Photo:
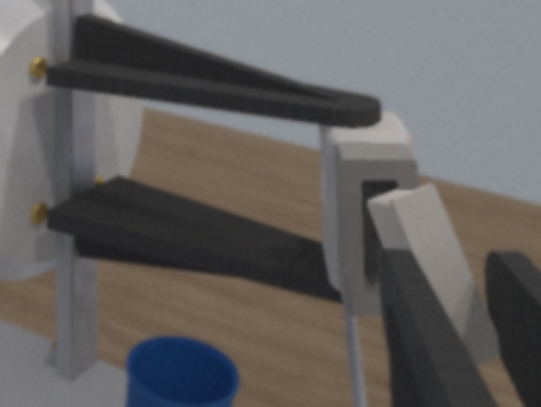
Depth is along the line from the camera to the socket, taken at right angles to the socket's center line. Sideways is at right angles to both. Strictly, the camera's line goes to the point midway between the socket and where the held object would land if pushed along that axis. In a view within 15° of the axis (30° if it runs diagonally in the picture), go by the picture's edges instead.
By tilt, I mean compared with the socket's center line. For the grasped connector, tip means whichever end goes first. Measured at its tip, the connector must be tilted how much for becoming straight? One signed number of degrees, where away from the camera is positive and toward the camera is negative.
-18°

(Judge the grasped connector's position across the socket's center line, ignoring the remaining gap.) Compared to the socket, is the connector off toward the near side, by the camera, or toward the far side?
Toward the near side, 1.3 mm.

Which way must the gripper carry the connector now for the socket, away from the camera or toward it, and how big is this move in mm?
Away from the camera, 1.3 mm.

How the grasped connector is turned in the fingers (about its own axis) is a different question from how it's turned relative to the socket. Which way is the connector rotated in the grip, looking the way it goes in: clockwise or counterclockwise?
counterclockwise

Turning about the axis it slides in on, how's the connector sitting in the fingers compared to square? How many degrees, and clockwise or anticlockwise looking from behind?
19 degrees anticlockwise

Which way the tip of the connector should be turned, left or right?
It should be turned to the right.

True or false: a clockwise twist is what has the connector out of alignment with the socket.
False

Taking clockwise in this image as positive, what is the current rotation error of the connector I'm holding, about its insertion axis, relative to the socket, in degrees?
-18°

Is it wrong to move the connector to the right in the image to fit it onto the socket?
Yes

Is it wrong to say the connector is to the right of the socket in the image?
No
